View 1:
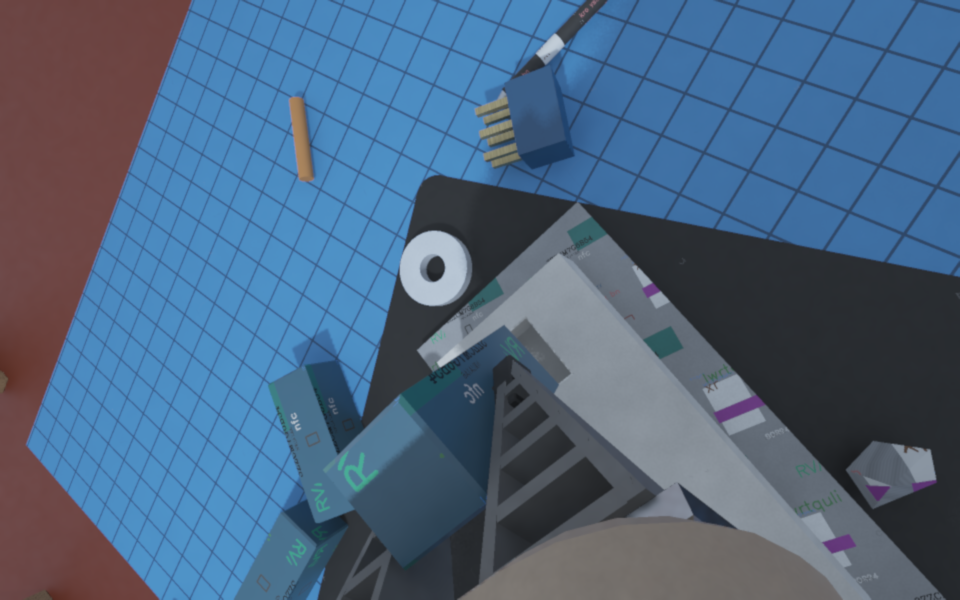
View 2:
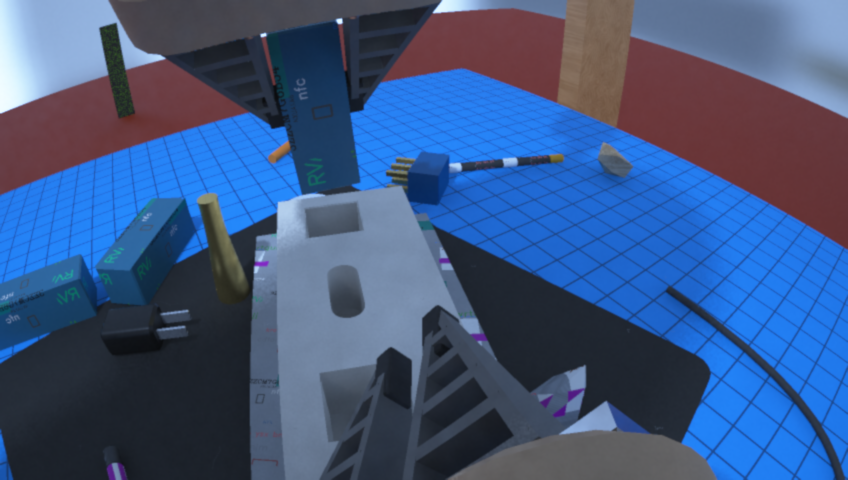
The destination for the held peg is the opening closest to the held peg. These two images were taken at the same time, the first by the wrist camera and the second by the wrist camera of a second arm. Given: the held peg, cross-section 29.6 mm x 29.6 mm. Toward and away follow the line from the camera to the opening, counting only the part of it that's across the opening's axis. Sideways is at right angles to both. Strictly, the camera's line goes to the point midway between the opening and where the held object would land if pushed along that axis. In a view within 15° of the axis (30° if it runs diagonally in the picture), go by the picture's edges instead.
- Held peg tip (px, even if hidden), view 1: [504, 378]
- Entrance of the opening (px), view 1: [521, 367]
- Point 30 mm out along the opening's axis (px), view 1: [499, 375]
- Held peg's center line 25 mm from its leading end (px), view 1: [484, 399]
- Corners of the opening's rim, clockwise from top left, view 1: [475, 361], [525, 318], [571, 373], [517, 416]
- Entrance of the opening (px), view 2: [332, 218]
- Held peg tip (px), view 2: [328, 173]
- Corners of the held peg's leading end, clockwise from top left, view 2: [300, 165], [350, 154], [358, 183], [304, 195]
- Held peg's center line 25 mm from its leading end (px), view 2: [320, 132]
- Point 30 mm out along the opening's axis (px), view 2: [327, 169]
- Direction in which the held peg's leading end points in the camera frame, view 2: [0.04, 0.72, 0.69]
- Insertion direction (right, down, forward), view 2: [0.00, 0.82, 0.57]
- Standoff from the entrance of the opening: 28.3 mm
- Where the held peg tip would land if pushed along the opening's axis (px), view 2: [333, 220]
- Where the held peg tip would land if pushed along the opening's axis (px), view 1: [524, 369]
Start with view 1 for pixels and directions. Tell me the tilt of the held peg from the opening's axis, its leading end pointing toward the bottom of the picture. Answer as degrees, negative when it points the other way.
-9
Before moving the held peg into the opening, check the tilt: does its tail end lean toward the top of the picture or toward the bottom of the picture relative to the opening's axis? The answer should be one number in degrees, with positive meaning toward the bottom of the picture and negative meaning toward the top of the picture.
9
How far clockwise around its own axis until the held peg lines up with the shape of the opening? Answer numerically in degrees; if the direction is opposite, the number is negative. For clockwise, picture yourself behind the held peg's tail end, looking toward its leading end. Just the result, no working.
1
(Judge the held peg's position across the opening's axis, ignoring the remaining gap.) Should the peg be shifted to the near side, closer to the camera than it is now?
No
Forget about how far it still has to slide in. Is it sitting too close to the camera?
Yes
